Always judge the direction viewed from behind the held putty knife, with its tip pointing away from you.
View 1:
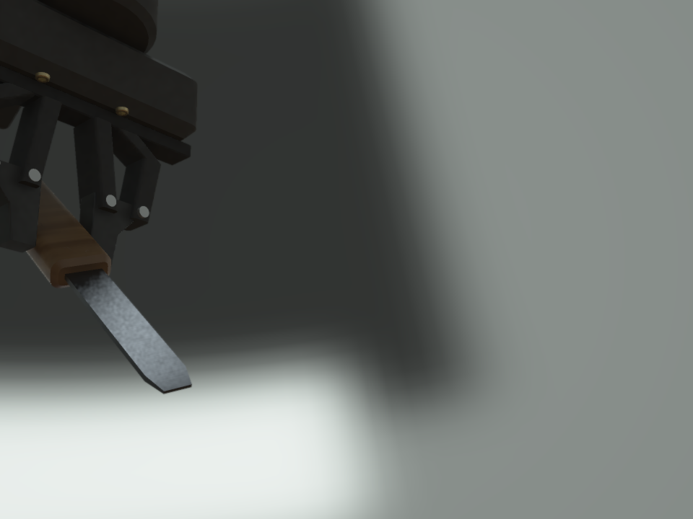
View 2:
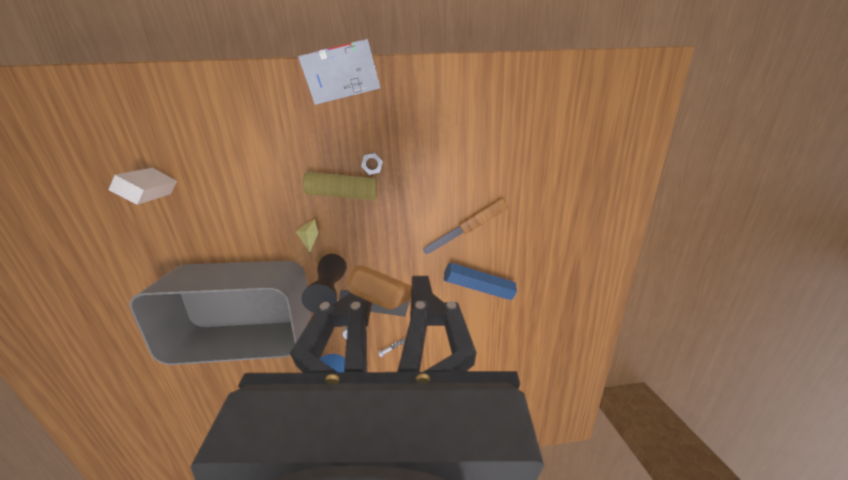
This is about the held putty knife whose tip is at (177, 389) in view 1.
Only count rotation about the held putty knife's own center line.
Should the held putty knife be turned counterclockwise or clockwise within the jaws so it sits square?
Counterclockwise
